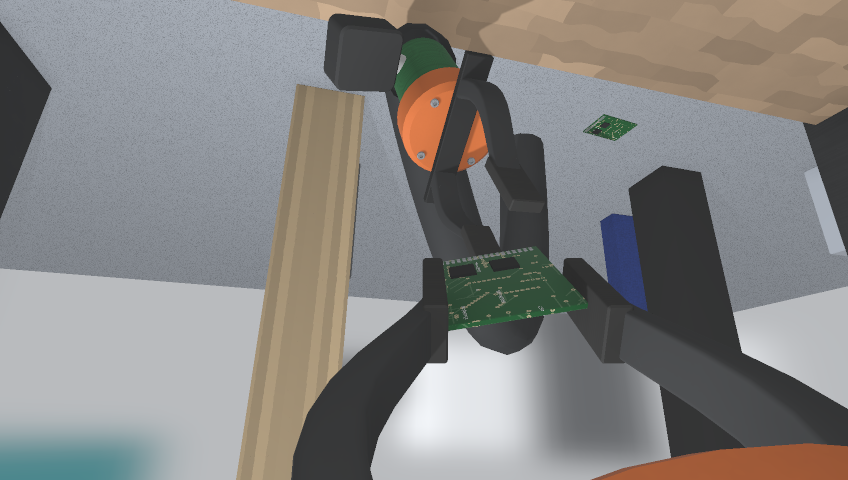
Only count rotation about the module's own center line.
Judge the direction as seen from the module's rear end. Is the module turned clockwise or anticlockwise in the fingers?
anticlockwise
